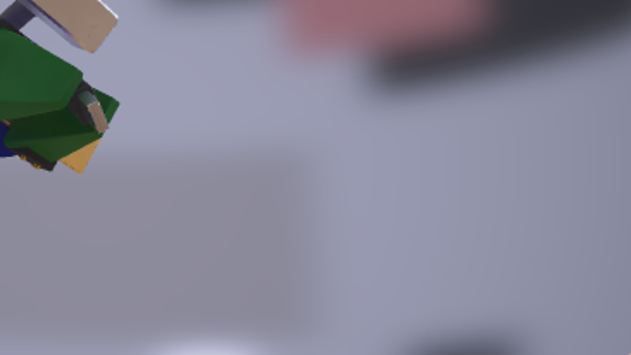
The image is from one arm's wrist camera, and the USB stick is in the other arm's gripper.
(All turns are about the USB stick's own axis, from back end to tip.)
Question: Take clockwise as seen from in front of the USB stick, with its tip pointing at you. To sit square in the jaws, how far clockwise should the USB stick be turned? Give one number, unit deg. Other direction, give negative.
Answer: -26
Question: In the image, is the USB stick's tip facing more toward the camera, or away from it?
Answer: Toward
